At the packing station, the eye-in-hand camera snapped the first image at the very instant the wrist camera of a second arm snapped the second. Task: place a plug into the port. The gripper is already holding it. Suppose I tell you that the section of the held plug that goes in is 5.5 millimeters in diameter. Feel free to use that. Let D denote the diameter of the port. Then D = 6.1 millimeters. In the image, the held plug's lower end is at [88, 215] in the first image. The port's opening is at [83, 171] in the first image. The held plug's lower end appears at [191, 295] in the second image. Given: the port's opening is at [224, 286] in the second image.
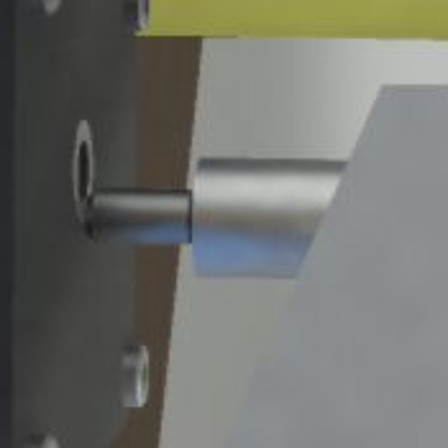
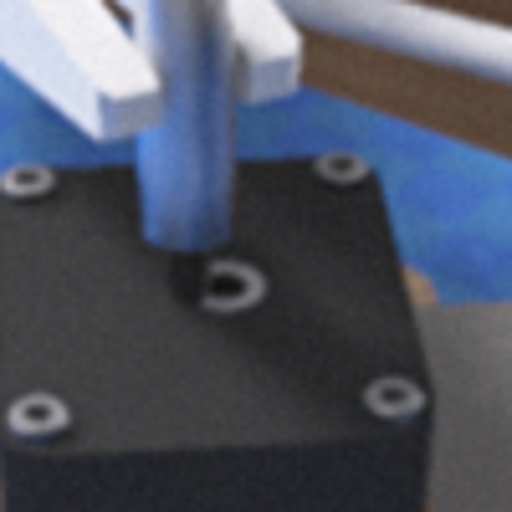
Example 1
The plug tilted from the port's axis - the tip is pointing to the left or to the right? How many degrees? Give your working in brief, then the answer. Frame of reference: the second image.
Tip at [191, 295]
30 mm back along its center line: [186, 92]
If it were straight, that would be at [190, 91]
The difference has a component of 4.2 px to the left
At about 8.42 px/mm, that's 4.2 / 8.42 = 0.5 mm
Its rear end leans asin(0.5 / 30) = 1° that way, so its tip points to the right
Final answer: 1° right
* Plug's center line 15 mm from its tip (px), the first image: [239, 217]
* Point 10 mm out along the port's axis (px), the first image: [184, 171]
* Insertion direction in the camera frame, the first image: [-1.00, 0.00, 0.00]
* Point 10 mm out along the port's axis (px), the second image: [225, 221]
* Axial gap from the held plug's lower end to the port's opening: 0.2 mm
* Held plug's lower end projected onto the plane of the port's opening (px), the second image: [191, 296]
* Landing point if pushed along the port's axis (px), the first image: [86, 215]
